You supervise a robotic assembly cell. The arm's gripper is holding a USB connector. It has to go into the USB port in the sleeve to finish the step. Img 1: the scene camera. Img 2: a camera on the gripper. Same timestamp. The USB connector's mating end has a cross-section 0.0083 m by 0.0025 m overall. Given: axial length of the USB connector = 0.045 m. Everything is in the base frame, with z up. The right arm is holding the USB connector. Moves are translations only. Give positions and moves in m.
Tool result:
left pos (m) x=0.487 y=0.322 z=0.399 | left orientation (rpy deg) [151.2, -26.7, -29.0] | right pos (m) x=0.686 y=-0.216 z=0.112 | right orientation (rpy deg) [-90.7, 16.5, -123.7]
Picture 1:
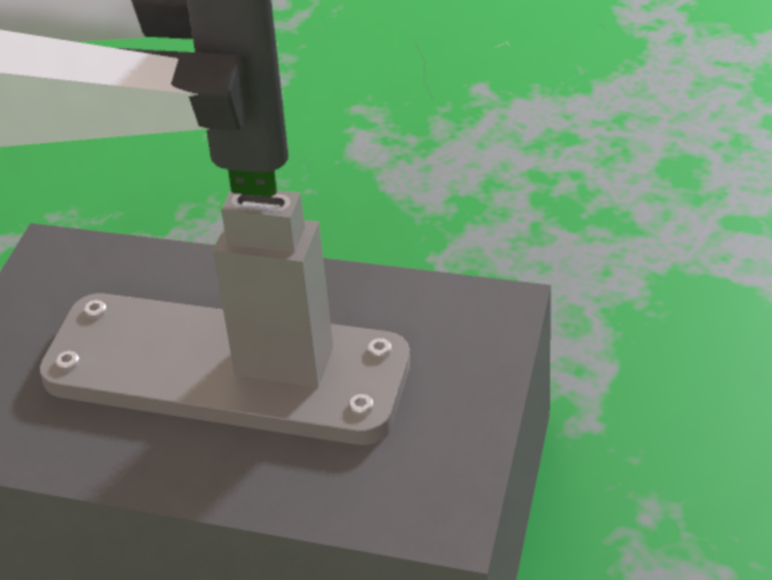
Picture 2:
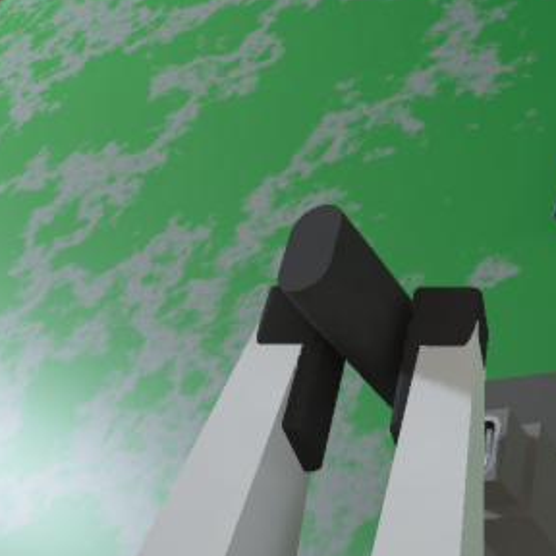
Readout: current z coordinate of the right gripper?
0.112
